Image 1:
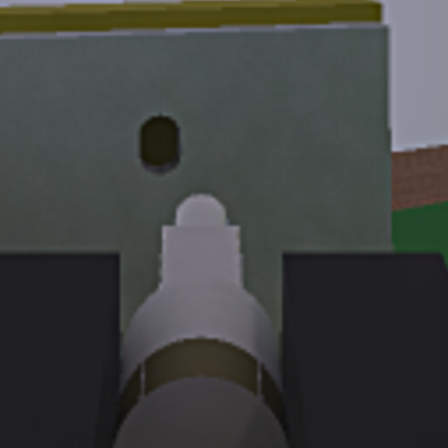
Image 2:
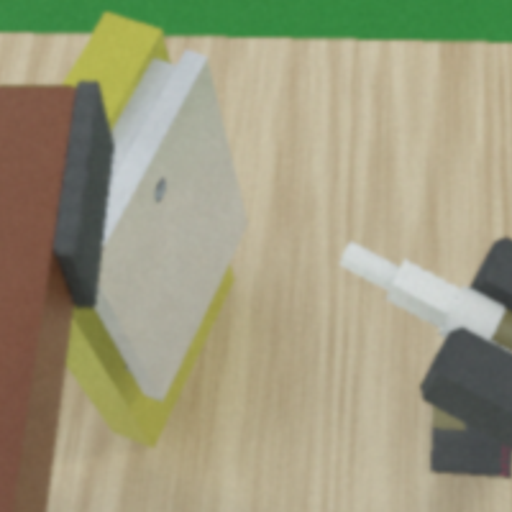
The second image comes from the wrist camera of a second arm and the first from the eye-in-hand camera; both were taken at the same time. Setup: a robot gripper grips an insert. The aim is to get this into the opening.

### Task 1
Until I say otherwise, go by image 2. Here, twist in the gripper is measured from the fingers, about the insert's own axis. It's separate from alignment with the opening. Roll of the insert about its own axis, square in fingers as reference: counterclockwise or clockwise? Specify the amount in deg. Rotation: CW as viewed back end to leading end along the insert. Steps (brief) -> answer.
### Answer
Across its leading end, its midline runs from [340, 262] to [350, 244]
Square in the fingers, that would run from [340, 262] to [350, 244]
So it's rolled about 0°
=> 0°

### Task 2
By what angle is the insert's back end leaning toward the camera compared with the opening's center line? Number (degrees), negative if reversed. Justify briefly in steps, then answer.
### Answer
If it were straight, the insert would be seen about 79° from end-on
It's seen about 85° from end-on
Its back end leans 85 - 79 = 6° away from the camera, so its leading end points toward the camera
=> -6

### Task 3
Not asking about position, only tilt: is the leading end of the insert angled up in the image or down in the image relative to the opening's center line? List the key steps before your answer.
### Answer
Leading end at [345, 253]
30 mm back along its center line: [472, 321]
If it were straight, that would be at [480, 301]
The difference has a component of 21.4 px down in the image
At about 4.88 px/mm, that's 21.4 / 4.88 = 4.4 mm
Its back end leans asin(4.4 / 30) = 8° that way, so its leading end points up in the image
=> up
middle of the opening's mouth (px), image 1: [160, 145]
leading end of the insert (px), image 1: [201, 228]
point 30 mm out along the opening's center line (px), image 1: [180, 196]
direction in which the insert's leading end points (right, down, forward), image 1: [0.00, -0.21, 0.98]
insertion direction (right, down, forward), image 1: [-0.10, -0.06, 0.99]
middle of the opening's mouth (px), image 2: [160, 190]
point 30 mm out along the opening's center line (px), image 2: [285, 235]
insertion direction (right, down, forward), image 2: [-0.93, -0.30, 0.22]
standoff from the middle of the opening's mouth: 43.6 mm
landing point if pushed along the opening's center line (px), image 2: [162, 187]
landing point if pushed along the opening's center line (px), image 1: [166, 145]

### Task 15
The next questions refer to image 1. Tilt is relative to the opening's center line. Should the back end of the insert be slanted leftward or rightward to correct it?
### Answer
It should be slanted rightward.

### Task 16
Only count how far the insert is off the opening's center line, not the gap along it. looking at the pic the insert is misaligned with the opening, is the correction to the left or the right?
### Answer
to the left
